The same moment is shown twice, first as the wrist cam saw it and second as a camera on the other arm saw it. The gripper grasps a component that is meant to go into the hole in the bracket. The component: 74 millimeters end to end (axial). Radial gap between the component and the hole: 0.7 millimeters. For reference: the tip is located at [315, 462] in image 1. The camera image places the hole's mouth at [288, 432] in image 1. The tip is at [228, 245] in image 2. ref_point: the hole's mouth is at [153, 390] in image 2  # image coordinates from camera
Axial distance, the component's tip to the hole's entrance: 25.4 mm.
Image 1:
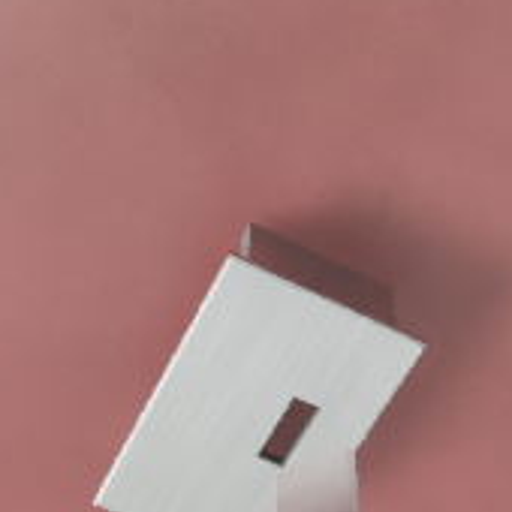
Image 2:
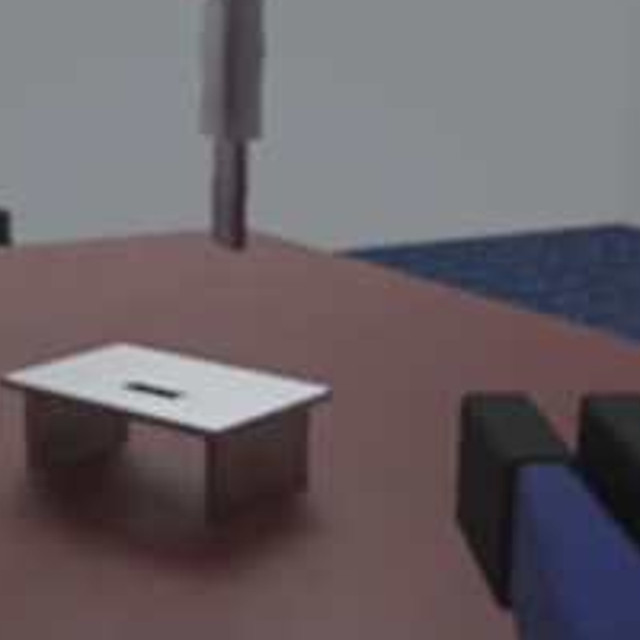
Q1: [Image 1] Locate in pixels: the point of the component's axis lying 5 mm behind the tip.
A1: [316, 486]

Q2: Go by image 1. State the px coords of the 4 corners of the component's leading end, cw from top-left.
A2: [278, 472], [344, 441], [352, 453], [287, 484]

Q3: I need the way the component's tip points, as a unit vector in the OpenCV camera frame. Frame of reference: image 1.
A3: [0.00, -0.58, 0.82]

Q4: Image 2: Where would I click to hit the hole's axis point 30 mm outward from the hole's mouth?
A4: [152, 209]

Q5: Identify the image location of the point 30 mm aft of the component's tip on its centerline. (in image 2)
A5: [231, 48]

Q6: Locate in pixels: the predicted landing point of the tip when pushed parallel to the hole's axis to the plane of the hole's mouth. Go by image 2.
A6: [226, 401]

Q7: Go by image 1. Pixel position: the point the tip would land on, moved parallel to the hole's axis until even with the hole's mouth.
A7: [314, 356]

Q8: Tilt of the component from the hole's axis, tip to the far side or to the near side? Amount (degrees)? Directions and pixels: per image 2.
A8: 0°

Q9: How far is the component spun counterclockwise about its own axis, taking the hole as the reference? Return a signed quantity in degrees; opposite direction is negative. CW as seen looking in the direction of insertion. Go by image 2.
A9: -32

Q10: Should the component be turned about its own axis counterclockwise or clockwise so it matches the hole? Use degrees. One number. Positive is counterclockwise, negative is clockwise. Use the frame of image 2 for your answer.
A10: 32

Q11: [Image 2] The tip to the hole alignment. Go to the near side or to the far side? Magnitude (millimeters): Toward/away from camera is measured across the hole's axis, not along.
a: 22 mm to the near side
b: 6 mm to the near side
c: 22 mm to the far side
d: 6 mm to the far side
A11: d
